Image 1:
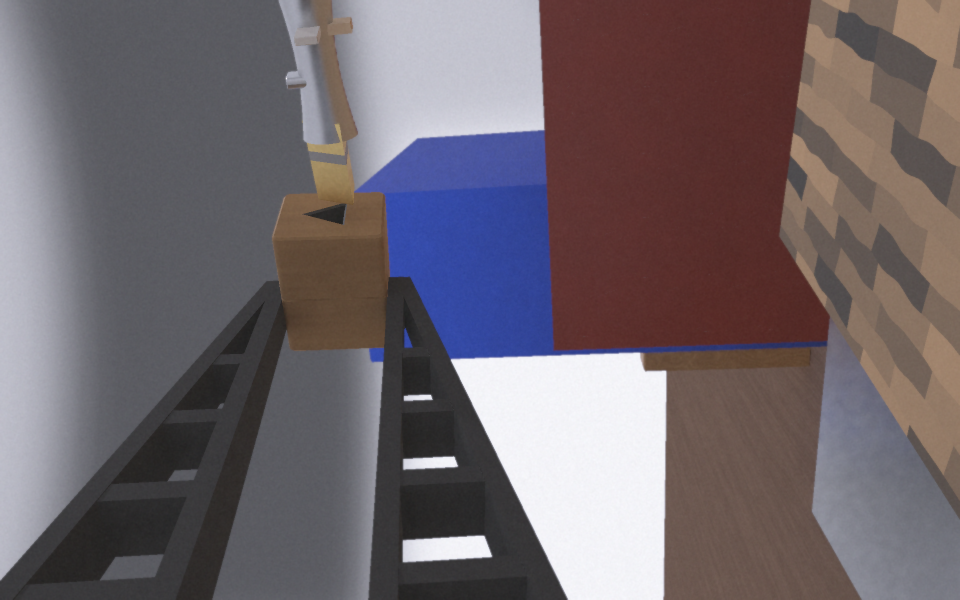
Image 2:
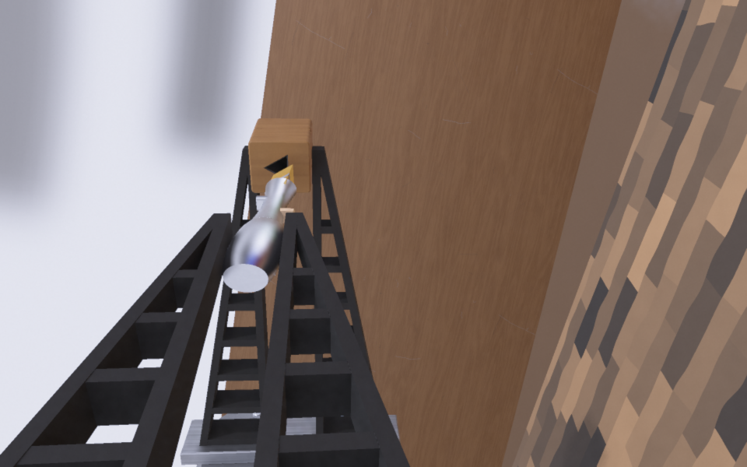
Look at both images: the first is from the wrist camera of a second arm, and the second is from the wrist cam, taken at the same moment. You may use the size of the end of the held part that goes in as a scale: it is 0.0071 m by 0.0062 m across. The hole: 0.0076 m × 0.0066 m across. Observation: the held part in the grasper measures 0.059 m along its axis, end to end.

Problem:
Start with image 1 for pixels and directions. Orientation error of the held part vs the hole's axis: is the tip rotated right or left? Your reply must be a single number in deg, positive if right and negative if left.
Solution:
5
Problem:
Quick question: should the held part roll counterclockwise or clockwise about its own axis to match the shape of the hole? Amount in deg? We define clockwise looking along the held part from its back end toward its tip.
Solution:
Clockwise, 1 degree
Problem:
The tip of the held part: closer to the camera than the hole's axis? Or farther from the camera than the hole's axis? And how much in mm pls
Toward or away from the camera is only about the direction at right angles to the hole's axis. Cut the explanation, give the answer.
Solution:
Closer, 1.1 mm
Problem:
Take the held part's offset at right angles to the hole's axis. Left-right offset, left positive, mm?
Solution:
-2.2 mm
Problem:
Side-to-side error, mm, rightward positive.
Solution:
2.2 mm
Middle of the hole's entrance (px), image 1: [331, 213]
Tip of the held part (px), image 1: [342, 197]
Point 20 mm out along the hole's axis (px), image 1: [319, 102]
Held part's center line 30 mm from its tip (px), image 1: [308, 17]
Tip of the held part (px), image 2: [286, 174]
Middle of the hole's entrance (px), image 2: [280, 168]
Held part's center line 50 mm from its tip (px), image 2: [253, 257]
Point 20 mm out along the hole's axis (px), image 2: [274, 194]
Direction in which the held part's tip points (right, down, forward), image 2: [0.02, -0.47, 0.88]
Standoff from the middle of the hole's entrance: 3.5 mm
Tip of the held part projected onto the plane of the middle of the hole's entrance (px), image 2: [287, 170]
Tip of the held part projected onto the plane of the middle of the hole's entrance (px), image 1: [344, 215]
